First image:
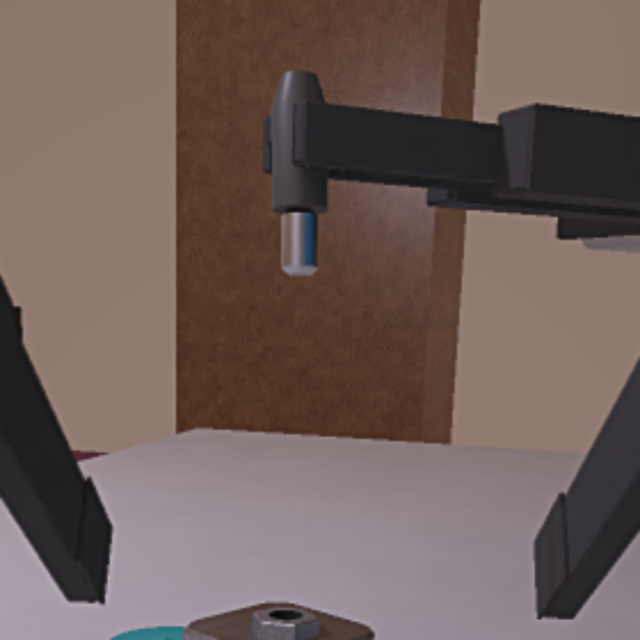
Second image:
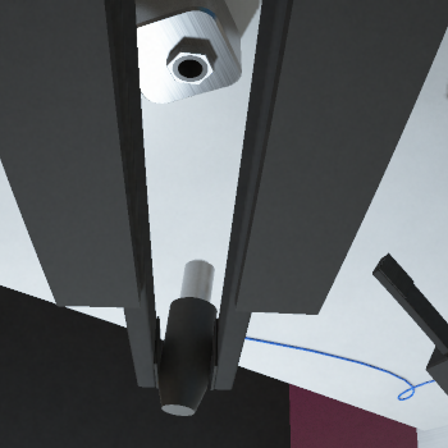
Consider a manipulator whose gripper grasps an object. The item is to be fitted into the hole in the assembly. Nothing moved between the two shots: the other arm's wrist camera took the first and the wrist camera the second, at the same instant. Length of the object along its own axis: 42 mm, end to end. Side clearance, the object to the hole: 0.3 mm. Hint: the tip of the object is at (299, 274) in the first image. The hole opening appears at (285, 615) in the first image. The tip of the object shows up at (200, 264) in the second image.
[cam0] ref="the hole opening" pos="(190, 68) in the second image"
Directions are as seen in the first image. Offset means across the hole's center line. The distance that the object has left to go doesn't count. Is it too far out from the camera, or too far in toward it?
Too far in toward the camera, 5.1 mm.

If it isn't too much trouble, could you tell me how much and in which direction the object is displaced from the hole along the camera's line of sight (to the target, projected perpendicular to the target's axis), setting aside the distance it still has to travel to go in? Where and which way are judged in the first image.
5.1 mm toward the camera

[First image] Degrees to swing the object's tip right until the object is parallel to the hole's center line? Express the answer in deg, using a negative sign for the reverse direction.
-2

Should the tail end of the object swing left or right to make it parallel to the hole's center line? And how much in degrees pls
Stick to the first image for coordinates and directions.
2° right

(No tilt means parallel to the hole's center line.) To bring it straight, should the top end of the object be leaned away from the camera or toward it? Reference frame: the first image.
Lean it 6 degrees toward the camera.

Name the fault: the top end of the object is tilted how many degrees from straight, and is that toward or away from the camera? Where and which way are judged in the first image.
6 degrees away from the camera
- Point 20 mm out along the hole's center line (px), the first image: (288, 538)
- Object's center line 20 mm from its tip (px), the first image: (299, 182)
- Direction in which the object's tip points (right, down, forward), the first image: [0.00, 0.99, 0.15]
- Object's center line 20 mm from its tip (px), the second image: (190, 329)
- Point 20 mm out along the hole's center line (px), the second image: (188, 105)
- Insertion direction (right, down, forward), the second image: [0.03, -0.93, 0.36]
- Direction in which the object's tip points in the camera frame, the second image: [0.14, -0.92, 0.37]
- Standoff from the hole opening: 83.0 mm
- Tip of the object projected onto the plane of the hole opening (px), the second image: (204, 71)
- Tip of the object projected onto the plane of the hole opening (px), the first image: (289, 621)

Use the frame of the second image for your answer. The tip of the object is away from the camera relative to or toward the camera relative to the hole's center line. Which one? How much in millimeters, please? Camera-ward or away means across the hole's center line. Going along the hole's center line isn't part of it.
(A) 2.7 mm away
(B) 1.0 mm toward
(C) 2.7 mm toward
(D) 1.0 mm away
D

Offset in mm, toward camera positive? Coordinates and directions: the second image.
-1.0 mm
